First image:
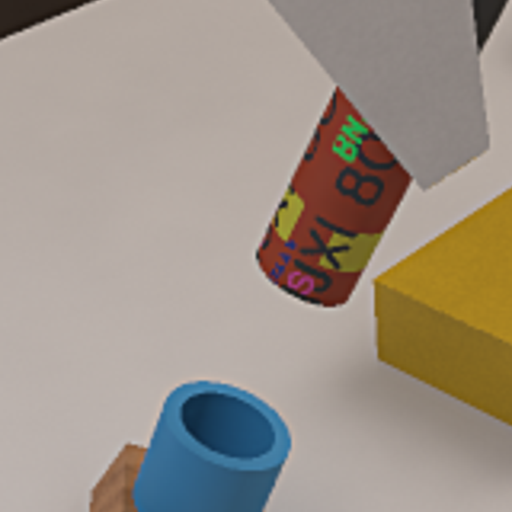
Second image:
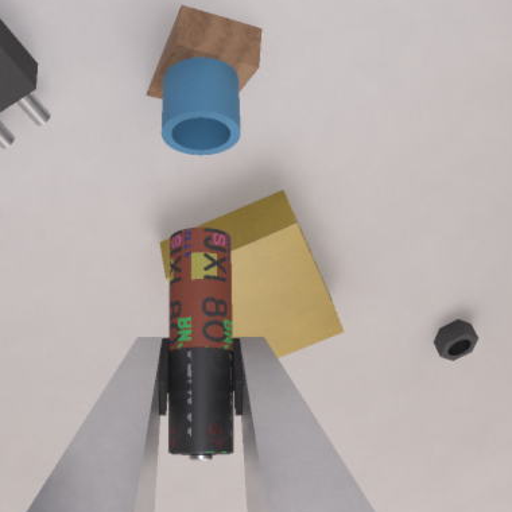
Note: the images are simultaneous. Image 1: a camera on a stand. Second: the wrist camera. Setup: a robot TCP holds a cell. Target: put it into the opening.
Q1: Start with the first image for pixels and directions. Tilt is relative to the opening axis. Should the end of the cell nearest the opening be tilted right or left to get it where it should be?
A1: right

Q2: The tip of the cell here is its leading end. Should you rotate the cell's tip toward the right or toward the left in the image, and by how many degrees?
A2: Toward the right, 4°

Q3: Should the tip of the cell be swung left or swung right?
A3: It should be swung right.

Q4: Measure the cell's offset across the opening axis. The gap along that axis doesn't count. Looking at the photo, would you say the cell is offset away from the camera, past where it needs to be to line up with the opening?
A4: Yes

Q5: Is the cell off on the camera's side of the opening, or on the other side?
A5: the other side

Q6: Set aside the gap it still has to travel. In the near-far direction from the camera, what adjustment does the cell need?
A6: Move it nearer the camera.

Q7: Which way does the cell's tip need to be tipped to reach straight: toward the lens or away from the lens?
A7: Away from the lens, by 3°.

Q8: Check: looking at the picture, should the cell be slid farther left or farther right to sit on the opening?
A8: Farther left
